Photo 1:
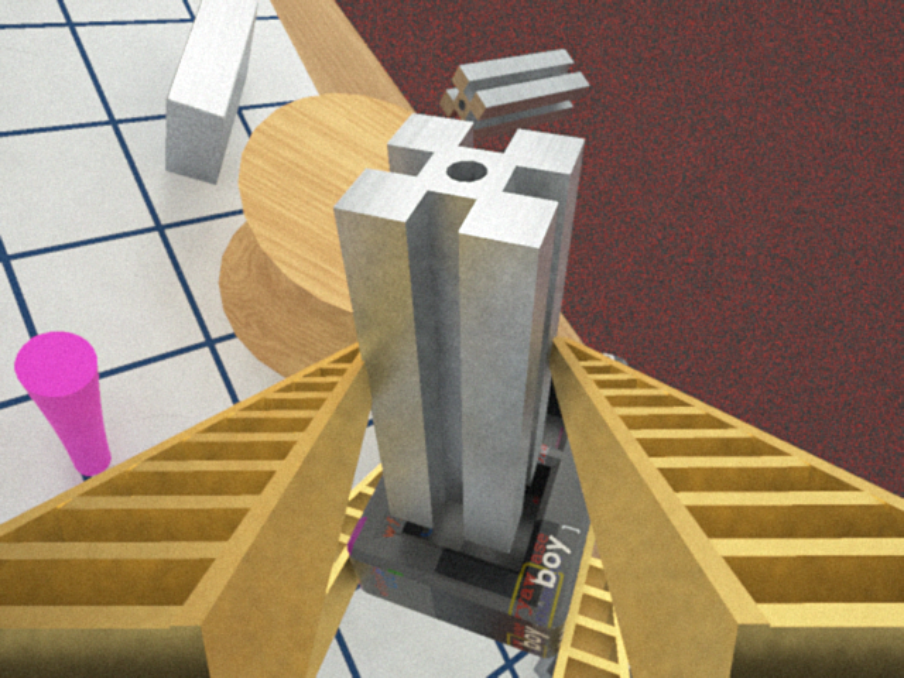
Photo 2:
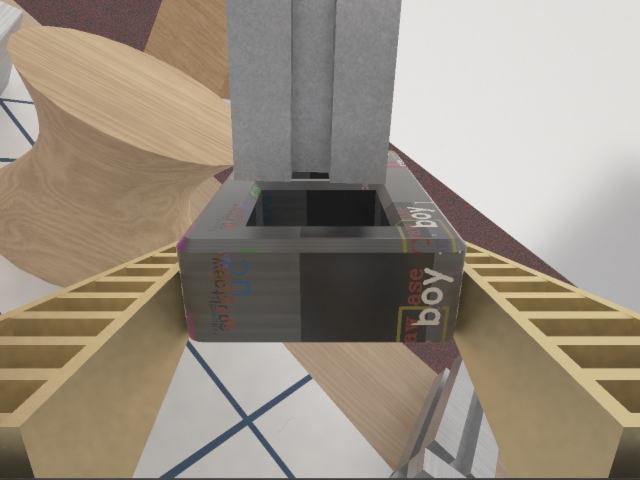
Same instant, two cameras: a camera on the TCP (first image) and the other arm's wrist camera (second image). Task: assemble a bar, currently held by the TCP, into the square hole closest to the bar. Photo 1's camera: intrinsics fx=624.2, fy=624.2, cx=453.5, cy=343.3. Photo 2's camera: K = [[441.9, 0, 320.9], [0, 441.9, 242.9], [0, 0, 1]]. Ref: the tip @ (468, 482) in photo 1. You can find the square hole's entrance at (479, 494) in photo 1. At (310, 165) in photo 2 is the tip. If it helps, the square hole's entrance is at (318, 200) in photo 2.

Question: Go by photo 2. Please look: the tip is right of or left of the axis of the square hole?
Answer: left
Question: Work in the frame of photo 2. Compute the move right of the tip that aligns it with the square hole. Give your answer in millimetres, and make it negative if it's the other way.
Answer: 1.8
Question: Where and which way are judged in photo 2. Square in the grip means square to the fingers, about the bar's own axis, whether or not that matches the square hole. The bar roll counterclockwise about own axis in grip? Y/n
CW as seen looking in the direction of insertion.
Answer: no
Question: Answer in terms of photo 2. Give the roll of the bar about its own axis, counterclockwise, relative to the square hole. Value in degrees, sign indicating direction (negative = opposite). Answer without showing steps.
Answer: 1
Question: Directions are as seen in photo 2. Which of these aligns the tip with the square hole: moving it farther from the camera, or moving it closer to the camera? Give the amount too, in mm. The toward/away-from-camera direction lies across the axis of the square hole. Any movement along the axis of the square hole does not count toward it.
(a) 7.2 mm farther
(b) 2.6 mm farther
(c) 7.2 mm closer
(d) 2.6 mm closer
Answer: b
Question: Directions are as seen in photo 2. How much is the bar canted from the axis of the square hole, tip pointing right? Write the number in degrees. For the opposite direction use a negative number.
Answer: -2
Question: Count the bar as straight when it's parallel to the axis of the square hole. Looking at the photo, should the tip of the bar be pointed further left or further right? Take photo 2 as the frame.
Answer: It should be pointed further right.
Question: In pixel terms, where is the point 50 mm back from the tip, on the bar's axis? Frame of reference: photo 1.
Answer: (467, 346)
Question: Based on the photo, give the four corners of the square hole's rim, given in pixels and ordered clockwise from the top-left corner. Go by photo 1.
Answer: (444, 432), (552, 462), (519, 568), (400, 528)
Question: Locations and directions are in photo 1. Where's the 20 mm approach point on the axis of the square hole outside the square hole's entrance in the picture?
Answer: (477, 451)
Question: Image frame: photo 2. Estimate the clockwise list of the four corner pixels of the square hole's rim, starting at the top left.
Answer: (261, 182), (376, 182), (393, 223), (242, 223)
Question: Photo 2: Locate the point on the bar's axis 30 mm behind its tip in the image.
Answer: (313, 18)
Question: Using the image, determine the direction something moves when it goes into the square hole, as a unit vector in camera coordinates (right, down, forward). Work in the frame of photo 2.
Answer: [0.00, 0.92, 0.39]
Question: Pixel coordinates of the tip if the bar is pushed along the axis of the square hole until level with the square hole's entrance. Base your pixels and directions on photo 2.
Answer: (310, 203)
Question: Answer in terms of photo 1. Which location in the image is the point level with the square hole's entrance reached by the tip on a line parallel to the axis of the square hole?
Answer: (469, 500)
